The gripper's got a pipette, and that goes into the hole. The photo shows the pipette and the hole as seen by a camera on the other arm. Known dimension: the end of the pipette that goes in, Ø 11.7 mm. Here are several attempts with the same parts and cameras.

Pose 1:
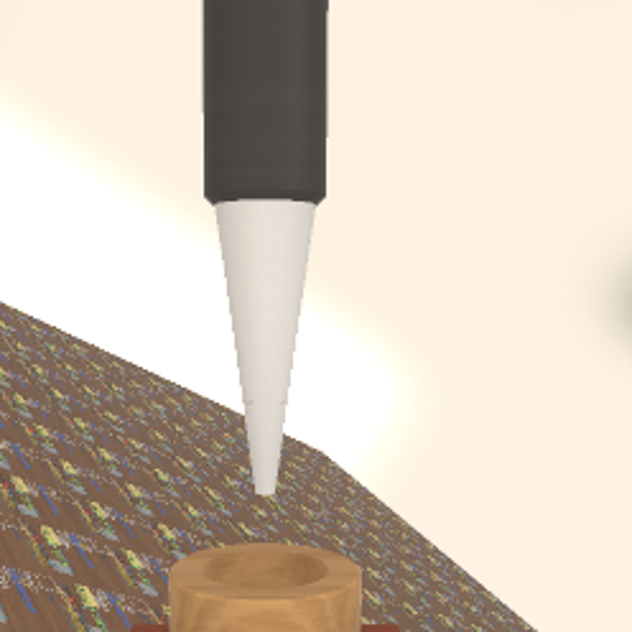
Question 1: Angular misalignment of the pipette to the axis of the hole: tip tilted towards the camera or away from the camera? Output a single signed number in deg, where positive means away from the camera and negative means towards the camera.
0.0
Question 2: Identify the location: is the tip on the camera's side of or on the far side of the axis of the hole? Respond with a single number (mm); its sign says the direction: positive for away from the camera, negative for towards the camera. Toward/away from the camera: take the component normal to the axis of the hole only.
0
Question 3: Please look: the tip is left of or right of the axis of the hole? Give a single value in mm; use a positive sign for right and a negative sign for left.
0

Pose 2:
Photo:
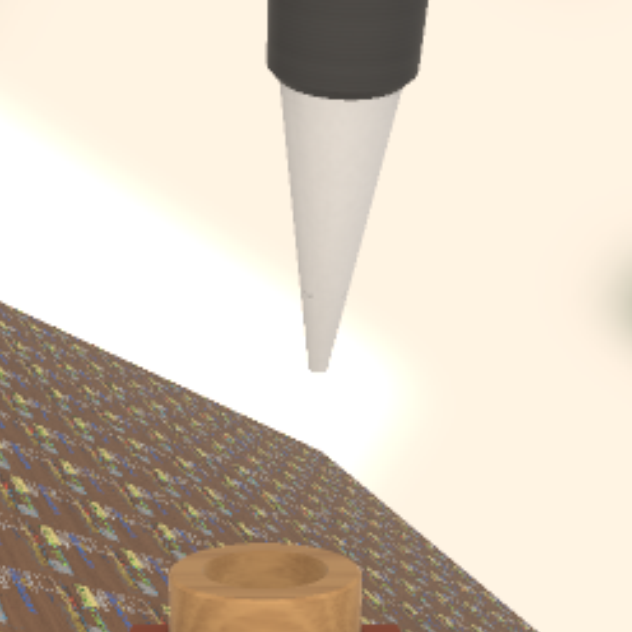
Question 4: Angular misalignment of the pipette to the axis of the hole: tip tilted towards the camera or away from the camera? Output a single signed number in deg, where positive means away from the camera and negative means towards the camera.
32.4
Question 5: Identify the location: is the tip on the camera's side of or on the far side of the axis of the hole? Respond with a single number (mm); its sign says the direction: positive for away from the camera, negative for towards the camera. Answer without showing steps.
0
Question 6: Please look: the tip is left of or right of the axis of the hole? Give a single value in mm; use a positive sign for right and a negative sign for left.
6

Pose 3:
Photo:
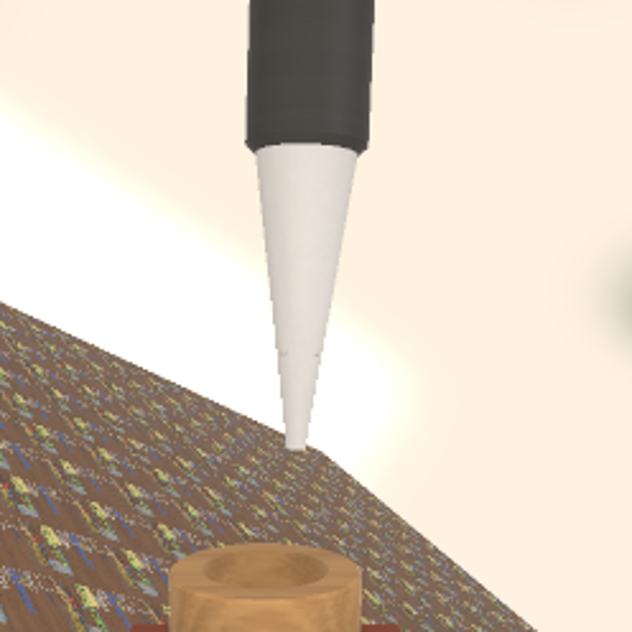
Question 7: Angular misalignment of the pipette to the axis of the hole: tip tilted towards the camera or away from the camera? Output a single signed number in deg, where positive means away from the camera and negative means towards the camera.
-2.0
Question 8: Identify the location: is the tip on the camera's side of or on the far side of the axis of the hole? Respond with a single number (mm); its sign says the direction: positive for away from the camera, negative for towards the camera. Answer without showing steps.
-1
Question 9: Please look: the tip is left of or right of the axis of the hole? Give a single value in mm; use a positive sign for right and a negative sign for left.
4

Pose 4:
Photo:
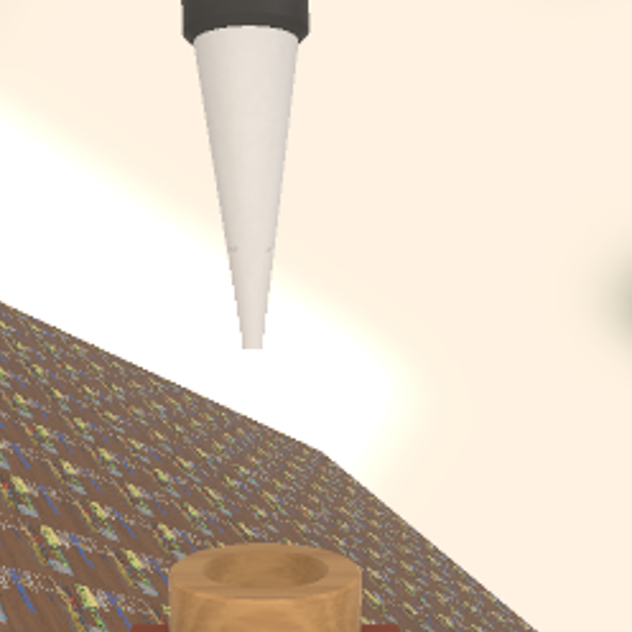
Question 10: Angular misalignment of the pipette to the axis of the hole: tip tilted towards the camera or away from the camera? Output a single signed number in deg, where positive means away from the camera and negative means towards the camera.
-0.7
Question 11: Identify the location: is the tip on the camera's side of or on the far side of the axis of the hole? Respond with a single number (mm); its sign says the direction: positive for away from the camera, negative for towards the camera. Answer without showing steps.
-2
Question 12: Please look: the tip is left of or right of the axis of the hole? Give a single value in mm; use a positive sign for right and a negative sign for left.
-1

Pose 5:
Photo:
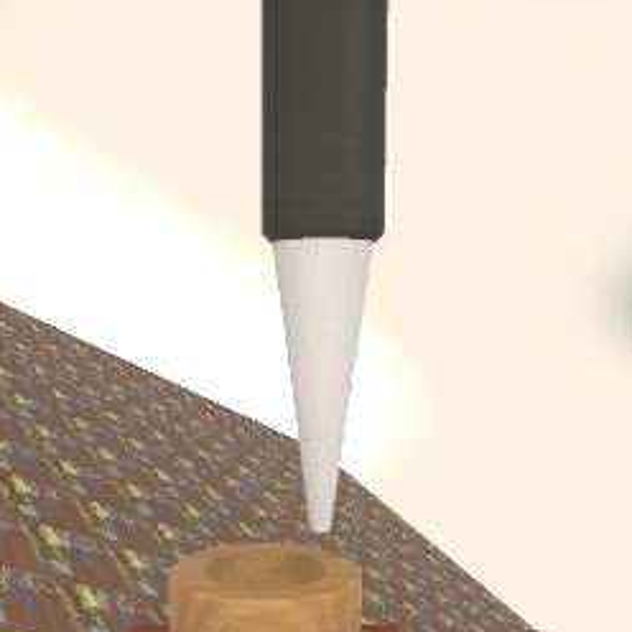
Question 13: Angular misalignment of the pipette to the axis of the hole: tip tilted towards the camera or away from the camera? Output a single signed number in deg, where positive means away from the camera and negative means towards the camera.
-1.3
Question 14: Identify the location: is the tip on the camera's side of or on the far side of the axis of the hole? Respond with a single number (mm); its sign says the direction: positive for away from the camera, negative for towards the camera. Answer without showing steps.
-1
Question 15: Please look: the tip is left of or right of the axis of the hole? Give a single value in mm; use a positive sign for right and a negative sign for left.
7

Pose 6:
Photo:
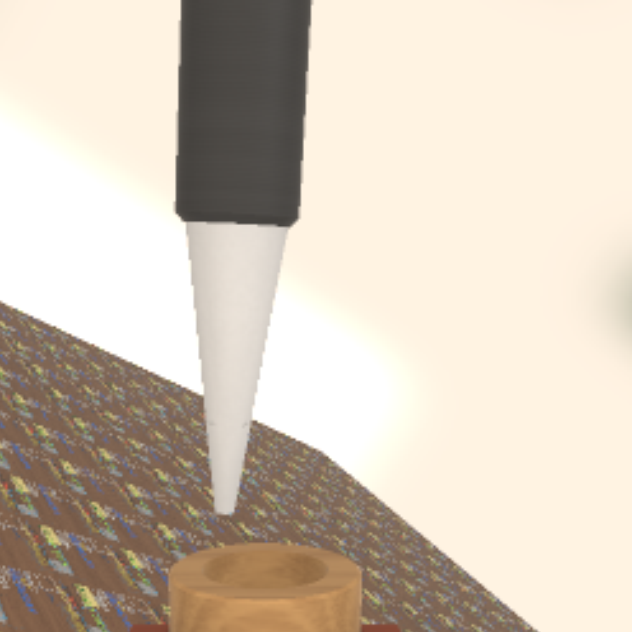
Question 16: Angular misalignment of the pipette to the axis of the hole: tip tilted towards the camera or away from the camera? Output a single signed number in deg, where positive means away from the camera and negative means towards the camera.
3.5
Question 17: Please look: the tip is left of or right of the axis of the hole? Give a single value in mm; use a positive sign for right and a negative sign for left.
-5

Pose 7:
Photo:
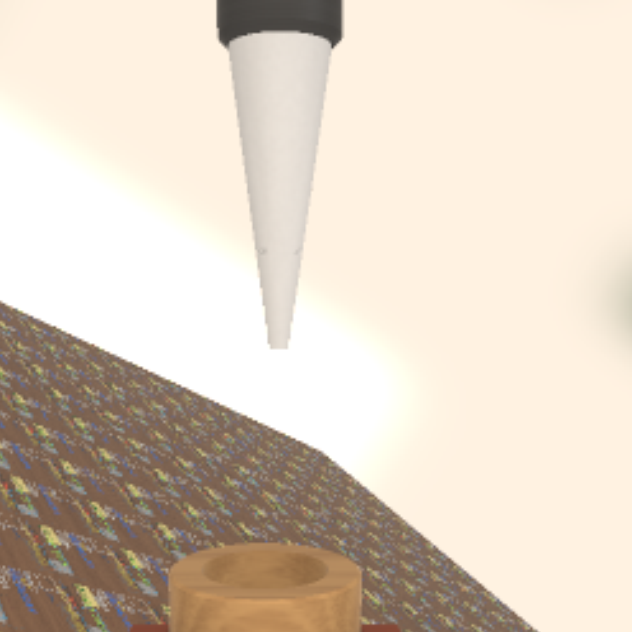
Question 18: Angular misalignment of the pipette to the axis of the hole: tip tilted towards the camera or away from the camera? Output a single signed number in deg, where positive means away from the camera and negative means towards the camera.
0.2
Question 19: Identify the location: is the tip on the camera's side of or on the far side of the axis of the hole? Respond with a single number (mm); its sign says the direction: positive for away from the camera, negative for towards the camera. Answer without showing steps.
0
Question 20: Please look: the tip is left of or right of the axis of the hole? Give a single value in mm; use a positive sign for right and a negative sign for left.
2

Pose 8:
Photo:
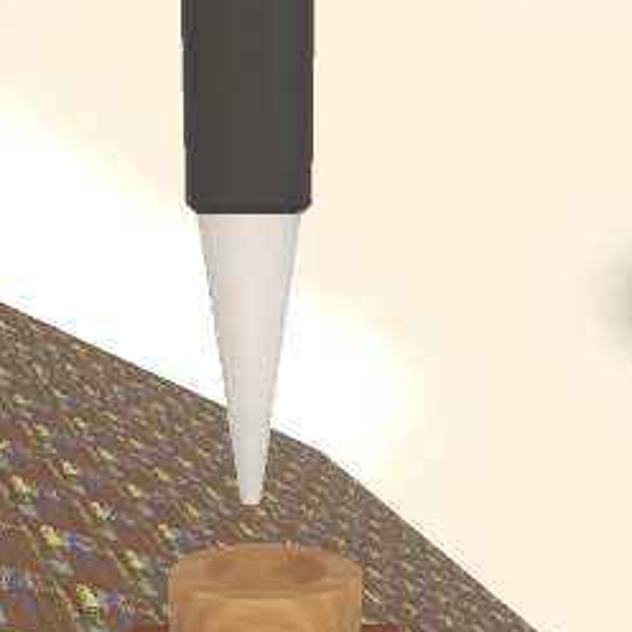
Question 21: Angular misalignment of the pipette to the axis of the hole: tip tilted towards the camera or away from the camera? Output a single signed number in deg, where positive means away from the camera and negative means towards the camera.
6.3
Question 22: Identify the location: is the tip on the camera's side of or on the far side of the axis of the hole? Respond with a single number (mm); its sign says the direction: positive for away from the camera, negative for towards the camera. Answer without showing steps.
0
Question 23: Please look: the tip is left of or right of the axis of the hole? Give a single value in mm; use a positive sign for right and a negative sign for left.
-2
